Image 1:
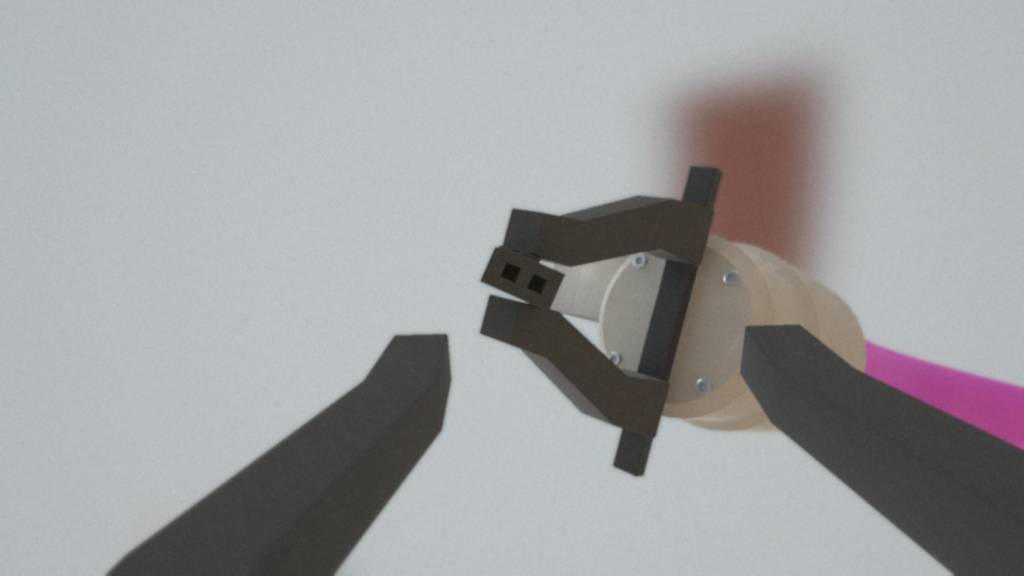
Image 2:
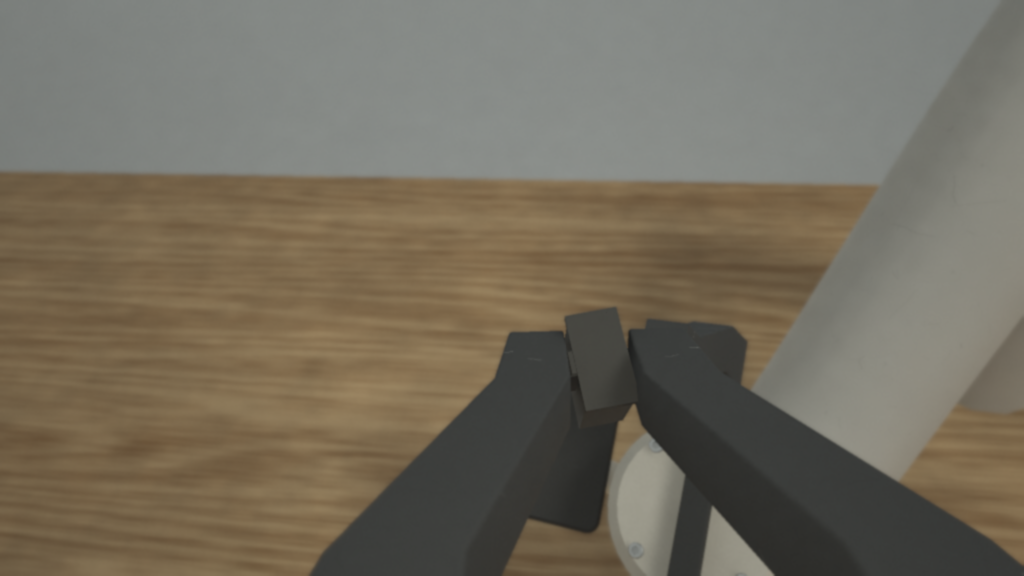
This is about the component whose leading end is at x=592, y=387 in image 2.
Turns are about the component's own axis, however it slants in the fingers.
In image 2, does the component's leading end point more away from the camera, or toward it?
away
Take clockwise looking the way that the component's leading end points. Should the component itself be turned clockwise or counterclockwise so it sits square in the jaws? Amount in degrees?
clockwise, 9°
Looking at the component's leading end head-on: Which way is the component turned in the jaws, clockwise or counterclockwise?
clockwise
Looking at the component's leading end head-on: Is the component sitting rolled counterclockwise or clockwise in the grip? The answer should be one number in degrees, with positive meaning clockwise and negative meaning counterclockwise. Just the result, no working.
9
